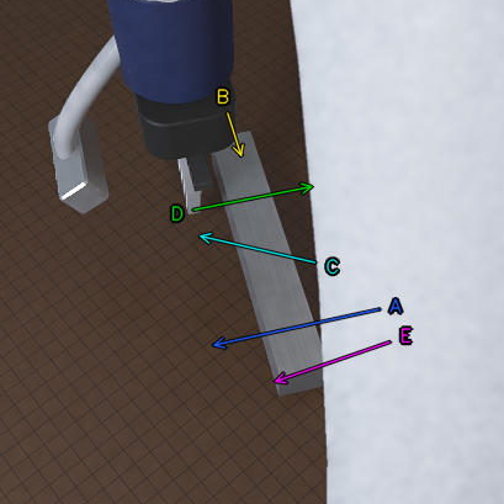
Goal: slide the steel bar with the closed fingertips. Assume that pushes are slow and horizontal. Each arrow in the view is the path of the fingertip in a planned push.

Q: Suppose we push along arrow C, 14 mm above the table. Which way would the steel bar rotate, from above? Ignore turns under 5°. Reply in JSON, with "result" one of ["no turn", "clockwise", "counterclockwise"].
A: {"result": "no turn"}
